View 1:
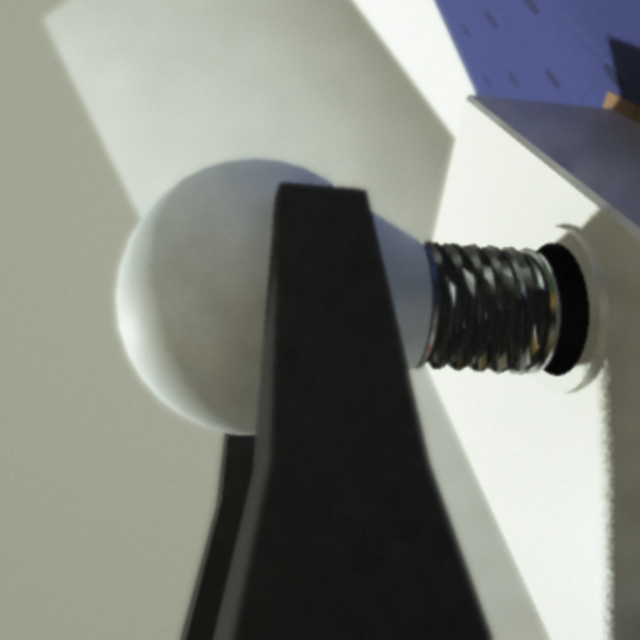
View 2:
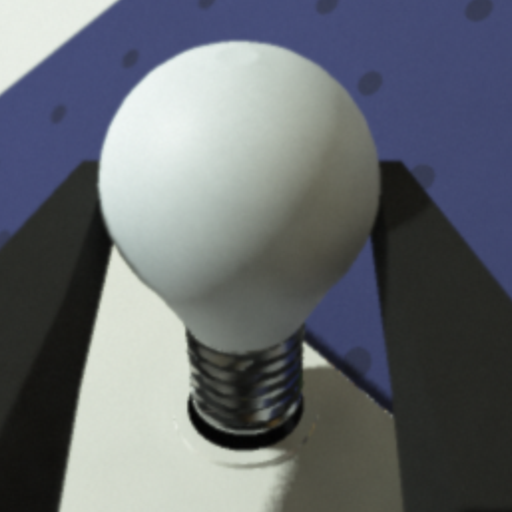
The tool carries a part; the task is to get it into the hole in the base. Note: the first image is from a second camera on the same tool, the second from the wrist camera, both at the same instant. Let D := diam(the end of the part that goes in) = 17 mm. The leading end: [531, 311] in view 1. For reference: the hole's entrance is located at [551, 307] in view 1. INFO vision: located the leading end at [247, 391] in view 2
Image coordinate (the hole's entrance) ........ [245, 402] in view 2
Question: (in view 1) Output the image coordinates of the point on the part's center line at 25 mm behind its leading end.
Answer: [349, 298]
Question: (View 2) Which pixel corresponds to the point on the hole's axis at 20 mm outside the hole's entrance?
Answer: [242, 305]
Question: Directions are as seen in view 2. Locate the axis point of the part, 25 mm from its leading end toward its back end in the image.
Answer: [243, 261]
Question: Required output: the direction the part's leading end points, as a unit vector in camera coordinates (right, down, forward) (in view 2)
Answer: [0.00, 0.82, 0.57]
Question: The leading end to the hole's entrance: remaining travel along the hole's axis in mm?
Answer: 3.3 mm
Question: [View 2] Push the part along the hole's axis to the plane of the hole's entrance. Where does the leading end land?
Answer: [247, 406]
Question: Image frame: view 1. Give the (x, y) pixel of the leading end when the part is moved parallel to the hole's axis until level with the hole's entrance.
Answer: [553, 312]
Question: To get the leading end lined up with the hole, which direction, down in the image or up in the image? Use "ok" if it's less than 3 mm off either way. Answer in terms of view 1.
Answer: ok
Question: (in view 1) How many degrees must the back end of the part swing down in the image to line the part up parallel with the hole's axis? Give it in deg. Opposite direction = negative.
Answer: 1
